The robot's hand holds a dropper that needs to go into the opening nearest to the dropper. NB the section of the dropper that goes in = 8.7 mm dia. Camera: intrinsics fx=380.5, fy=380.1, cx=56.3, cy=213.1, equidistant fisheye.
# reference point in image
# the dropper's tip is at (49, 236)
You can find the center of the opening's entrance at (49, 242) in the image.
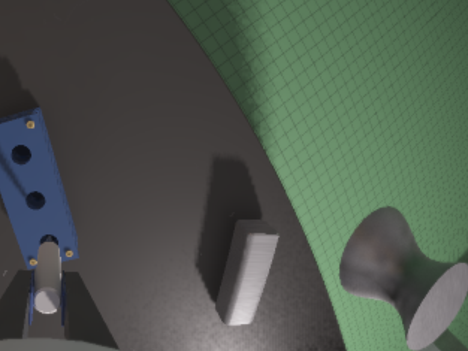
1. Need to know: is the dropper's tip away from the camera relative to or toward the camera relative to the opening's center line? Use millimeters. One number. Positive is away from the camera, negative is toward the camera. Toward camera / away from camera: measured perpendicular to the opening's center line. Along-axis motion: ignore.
-9.4
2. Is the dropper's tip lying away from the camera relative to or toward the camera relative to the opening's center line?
toward
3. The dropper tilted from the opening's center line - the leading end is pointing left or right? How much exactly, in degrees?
left, 1°
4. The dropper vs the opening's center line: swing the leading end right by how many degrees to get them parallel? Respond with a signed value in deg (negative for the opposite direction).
1
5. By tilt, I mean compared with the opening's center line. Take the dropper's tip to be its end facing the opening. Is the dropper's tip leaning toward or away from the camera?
It's leaning away from the camera.
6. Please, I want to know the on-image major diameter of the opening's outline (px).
19 px
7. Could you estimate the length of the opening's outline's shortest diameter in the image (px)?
17 px
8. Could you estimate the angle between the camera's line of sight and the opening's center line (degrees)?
27°
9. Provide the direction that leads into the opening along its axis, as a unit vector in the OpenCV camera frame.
[0.01, -0.39, 0.92]
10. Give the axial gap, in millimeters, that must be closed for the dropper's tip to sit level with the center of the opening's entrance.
9.6 mm
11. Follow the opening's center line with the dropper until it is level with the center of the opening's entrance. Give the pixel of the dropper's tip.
(50, 230)
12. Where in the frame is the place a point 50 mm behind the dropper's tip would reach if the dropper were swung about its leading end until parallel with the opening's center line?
(46, 279)
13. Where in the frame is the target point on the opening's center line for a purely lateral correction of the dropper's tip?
(48, 249)
